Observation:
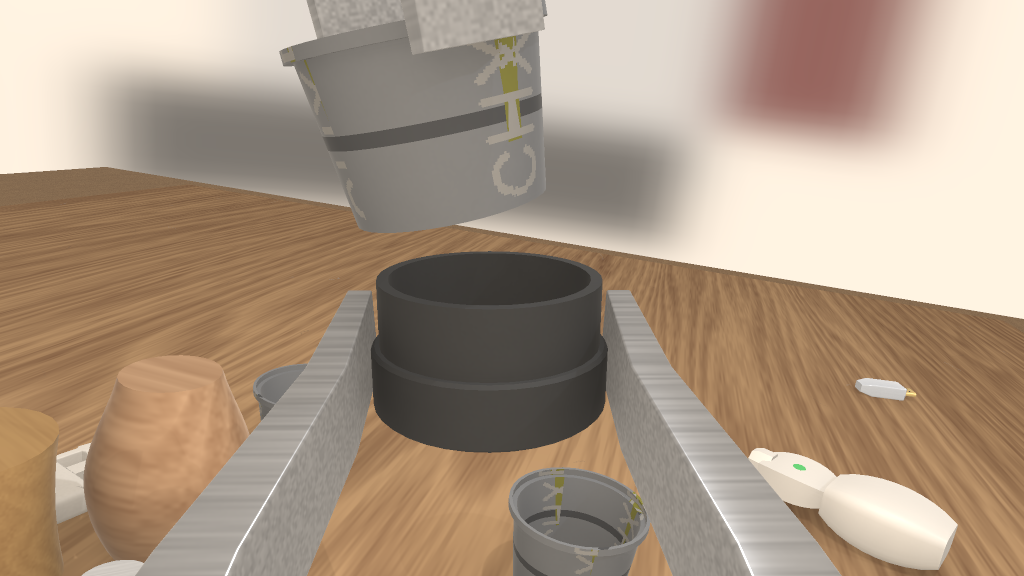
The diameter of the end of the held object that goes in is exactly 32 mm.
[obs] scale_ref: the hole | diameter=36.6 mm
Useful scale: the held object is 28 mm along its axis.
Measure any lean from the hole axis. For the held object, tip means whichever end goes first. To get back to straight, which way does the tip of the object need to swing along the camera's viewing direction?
Toward the camera
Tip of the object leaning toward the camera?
No
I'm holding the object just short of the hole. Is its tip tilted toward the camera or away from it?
Away from the camera.
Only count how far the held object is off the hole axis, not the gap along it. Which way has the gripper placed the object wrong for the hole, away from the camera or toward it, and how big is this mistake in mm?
Toward the camera, 6 mm.
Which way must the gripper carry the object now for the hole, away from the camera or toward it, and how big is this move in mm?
Away from the camera, 6 mm.
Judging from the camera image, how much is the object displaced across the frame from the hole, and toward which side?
6 mm toward the left
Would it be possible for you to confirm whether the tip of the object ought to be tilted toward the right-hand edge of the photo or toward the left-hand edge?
It ought to be tilted toward the left-hand edge.
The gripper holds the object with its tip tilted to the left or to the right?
The tip is tilted to the right.
